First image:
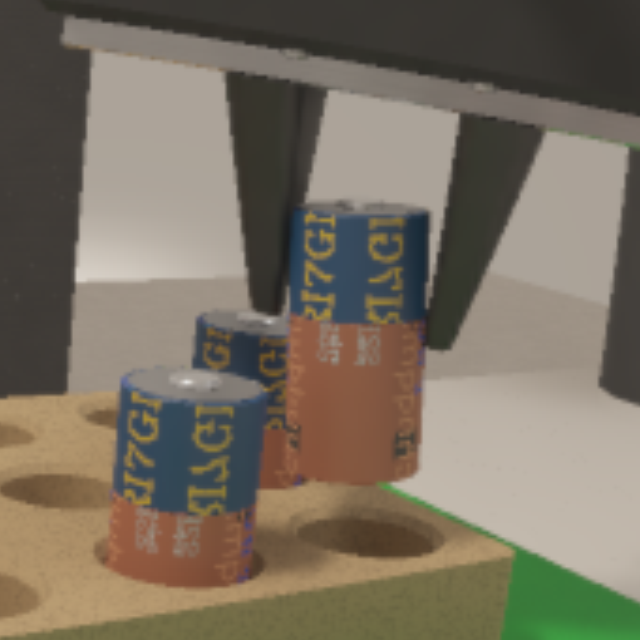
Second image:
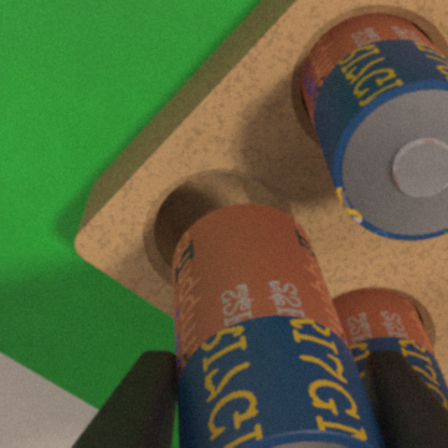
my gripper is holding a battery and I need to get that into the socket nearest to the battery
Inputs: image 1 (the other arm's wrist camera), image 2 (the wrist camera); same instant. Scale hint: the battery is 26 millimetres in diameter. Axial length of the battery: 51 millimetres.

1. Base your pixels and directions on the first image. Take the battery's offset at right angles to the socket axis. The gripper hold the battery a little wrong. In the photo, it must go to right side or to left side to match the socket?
Right side
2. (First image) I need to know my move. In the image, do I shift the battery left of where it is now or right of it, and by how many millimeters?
Right of it, 4.4 mm
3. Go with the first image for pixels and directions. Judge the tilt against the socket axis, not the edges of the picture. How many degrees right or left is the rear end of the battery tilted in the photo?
4° left.
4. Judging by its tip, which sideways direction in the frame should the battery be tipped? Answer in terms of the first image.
Left
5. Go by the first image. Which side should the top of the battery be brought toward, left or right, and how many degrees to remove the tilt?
Right, 4°
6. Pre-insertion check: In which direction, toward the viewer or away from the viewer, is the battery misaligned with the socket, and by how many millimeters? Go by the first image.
Toward the viewer, 2.1 mm
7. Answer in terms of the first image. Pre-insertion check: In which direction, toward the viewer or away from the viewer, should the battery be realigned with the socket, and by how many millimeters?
Away from the viewer, 2.1 mm
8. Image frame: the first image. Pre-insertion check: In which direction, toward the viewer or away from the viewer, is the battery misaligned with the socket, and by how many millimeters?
Toward the viewer, 2.1 mm
